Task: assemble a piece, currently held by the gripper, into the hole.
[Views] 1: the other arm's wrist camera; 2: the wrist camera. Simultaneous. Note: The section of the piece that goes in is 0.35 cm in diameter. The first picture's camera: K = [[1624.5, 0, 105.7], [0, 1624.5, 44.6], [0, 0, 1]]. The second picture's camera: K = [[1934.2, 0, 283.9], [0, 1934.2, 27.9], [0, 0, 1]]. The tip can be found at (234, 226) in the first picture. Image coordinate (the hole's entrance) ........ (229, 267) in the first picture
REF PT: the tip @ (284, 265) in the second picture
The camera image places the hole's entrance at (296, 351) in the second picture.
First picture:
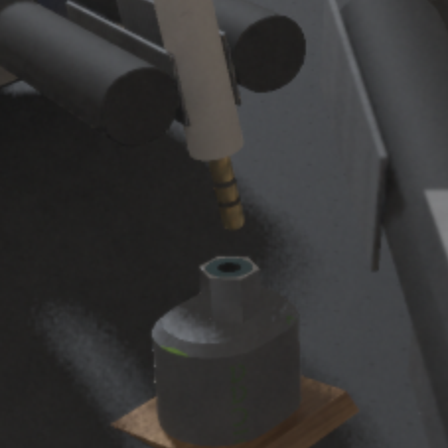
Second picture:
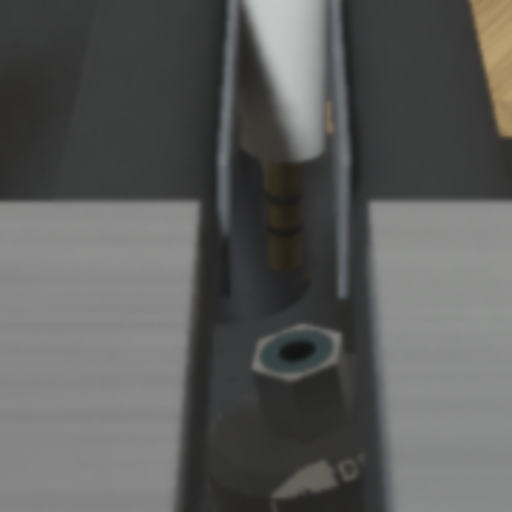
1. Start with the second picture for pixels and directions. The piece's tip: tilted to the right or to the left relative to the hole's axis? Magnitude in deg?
10° left
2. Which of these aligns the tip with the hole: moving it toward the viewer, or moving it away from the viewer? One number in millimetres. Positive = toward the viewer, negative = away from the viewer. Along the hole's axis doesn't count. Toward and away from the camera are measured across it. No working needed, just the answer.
3
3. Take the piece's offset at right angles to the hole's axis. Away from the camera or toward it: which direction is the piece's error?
Away from the camera.
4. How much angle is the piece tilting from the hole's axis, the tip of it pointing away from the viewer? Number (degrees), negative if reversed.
1
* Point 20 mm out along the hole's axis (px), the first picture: (223, 151)
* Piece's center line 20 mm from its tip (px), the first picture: (208, 113)
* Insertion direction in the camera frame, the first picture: [0.07, 0.96, 0.28]
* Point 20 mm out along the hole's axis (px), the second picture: (260, 179)
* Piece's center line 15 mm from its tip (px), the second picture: (284, 132)
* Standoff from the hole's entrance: 8 mm
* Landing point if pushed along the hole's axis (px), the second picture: (299, 334)
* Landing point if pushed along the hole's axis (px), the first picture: (236, 274)
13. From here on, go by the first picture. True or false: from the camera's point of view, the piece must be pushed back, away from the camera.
True
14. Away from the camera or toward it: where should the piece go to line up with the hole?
Away from it
